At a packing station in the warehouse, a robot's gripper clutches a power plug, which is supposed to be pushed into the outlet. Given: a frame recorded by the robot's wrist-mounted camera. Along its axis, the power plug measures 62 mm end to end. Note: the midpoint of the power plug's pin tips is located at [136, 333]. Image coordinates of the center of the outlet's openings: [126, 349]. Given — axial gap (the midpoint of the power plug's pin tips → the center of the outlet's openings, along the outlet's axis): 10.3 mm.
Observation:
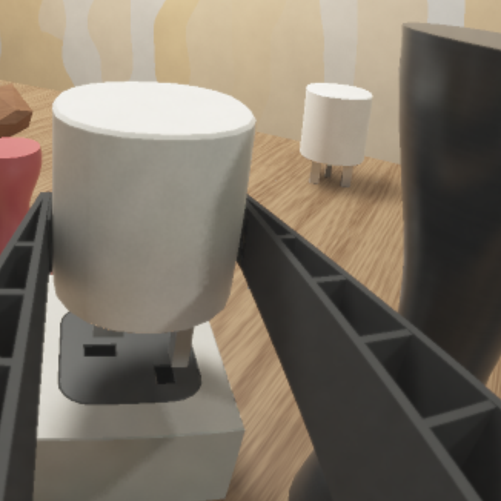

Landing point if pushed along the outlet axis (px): [134, 362]
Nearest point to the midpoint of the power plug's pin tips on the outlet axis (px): [127, 321]
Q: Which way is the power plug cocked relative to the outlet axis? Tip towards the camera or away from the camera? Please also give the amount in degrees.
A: Away, 0.3 deg
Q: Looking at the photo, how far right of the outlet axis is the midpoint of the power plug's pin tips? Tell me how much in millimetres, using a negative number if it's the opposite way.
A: 2.3
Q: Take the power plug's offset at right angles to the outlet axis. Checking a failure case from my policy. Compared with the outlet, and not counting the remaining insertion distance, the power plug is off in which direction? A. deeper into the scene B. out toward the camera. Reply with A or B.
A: B
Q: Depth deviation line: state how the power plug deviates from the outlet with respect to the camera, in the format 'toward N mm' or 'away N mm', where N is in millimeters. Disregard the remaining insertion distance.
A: toward 5.4 mm
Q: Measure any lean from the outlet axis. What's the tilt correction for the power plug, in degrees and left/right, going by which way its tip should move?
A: 1.7° right
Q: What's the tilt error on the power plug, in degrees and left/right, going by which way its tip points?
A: 1.7° left
